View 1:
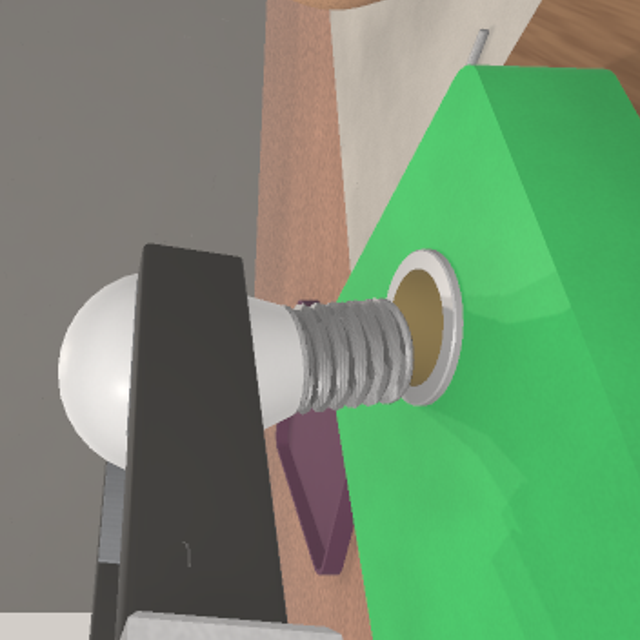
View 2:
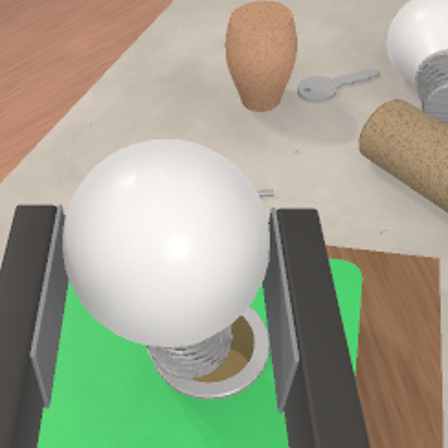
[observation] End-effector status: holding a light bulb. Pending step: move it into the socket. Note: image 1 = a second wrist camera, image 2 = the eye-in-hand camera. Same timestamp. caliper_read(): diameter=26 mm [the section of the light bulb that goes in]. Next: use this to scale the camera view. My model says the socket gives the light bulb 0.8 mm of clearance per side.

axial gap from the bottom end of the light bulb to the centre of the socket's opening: 5.1 mm
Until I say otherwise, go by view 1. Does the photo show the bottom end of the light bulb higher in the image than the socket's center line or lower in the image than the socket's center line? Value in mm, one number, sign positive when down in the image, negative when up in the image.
5.4
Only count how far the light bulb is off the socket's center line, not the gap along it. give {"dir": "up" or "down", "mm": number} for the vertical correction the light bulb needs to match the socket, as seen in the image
{"dir": "up", "mm": 5.4}
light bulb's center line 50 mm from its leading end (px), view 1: (181, 370)
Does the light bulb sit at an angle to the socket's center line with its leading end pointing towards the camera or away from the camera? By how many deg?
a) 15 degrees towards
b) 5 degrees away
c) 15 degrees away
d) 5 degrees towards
b
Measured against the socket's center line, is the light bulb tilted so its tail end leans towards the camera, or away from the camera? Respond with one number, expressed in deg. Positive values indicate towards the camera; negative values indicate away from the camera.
5
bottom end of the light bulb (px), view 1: (386, 350)
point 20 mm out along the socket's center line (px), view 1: (329, 326)
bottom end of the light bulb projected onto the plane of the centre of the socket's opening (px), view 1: (407, 350)
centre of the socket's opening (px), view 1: (413, 327)
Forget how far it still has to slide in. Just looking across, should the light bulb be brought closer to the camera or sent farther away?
closer
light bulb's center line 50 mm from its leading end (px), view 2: (168, 253)
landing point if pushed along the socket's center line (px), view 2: (190, 348)
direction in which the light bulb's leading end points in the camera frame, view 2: [0.14, 0.54, 0.83]
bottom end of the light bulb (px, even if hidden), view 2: (189, 339)
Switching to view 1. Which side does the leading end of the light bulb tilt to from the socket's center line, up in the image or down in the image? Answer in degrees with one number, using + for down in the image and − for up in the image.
-6
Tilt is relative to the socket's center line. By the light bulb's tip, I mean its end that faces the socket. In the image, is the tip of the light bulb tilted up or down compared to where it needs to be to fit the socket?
up
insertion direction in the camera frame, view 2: [0.13, 0.65, 0.75]
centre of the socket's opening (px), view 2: (209, 341)
